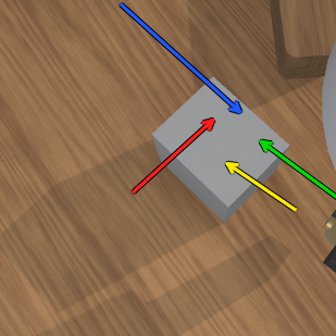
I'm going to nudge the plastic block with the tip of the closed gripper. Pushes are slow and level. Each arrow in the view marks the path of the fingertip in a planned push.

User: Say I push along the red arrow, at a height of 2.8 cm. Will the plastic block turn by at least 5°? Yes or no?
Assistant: Yes
